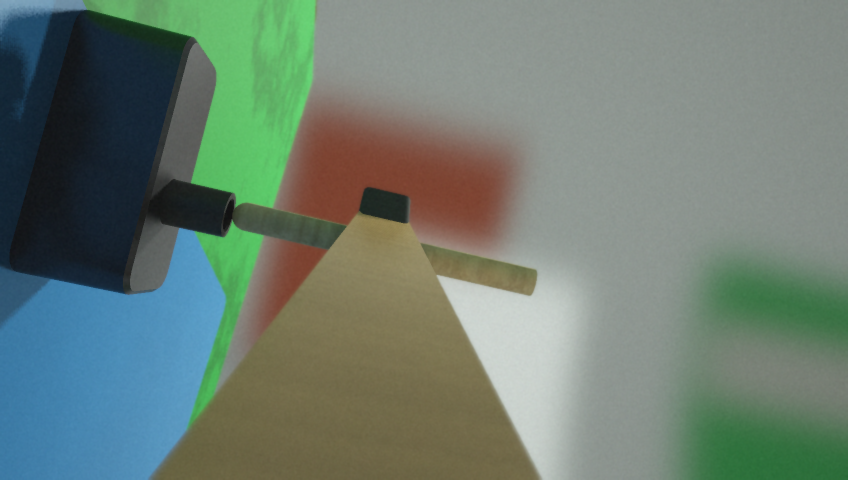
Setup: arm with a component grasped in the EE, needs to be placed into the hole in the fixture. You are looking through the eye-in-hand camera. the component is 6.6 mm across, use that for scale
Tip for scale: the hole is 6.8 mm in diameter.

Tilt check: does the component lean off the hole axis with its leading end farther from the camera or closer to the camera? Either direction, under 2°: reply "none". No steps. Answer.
Farther
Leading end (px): (233, 213)
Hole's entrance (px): (228, 215)
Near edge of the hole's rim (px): (225, 214)
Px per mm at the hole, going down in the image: 4.5
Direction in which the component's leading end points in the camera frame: [-0.97, -0.23, -0.06]
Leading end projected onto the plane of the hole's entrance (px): (232, 213)
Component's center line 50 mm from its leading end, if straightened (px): (444, 261)
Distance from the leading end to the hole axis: 3.2 mm
